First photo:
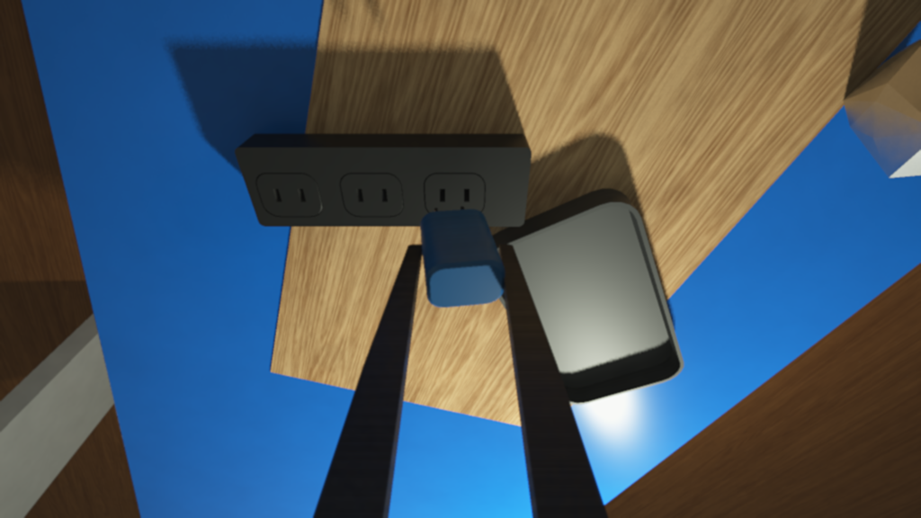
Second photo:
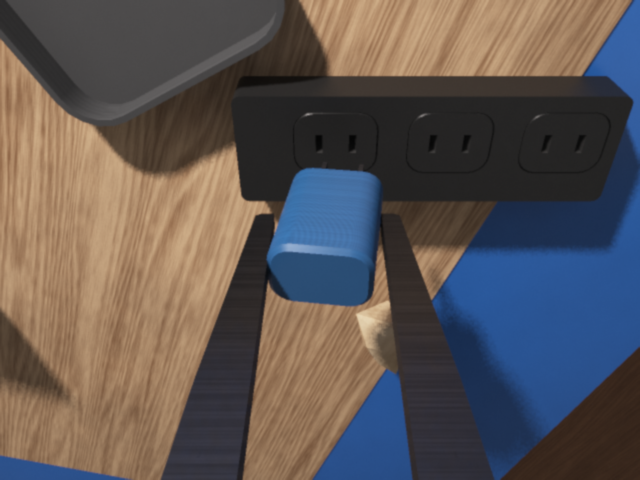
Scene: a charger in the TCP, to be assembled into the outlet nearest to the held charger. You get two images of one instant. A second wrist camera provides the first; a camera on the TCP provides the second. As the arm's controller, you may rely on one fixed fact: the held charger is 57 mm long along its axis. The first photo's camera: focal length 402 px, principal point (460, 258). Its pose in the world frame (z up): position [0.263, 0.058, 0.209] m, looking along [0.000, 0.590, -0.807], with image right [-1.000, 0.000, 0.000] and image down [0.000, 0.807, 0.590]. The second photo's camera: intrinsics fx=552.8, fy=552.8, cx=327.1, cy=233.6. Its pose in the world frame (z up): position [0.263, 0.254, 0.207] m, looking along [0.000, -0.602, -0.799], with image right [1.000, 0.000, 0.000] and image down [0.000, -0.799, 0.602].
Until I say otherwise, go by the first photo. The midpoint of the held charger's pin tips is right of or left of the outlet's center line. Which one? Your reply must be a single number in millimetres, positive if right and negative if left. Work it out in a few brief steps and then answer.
Tip at (449, 212), outlet at (454, 195)
Gap along the axis ≈ 18.7 mm
Pushed straight in, it lands at (449, 194)
Its miss has a component of 4.8 px left
Scale that way ≈ 1.92 px/mm
Offset = 4.8 / 1.92 = 2.5 mm
Answer: -2.5
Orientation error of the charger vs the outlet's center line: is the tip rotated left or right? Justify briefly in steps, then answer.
Tip at (449, 212)
50 mm back along its center line: (463, 275)
If it were straight, that would be at (446, 277)
The difference has a component of 17.5 px right
At about 2.61 px/mm, that's 17.5 / 2.61 = 6.7 mm
Its back end leans asin(6.7 / 50) = 8° that way, so its tip points left
Answer: Left
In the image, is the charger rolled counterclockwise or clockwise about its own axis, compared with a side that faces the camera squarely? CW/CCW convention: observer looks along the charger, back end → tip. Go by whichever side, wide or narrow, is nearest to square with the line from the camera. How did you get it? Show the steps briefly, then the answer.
Across its tip, its midline runs from (434, 213) to (463, 211)
Square to the camera, that would run from (434, 215) to (463, 209)
So it's rolled about 11° clockwise
Answer: Clockwise
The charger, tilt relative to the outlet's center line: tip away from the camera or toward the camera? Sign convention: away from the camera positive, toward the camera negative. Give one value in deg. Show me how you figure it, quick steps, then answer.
If it were straight, the charger would be seen about 30° from end-on
It's seen about 29° from end-on
Its back end leans 30 - 29 = 1° toward the camera, so its tip points away from the camera
Answer: 1
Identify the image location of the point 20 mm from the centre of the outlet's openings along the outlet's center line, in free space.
(454, 214)
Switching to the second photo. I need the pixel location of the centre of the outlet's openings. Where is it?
(335, 144)
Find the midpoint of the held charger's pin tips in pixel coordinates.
(343, 170)
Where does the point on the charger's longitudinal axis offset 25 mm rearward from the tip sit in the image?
(334, 211)
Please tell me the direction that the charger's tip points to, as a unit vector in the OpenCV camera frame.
[0.13, -0.61, 0.78]
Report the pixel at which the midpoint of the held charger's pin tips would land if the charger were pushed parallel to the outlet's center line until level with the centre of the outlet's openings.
(342, 145)
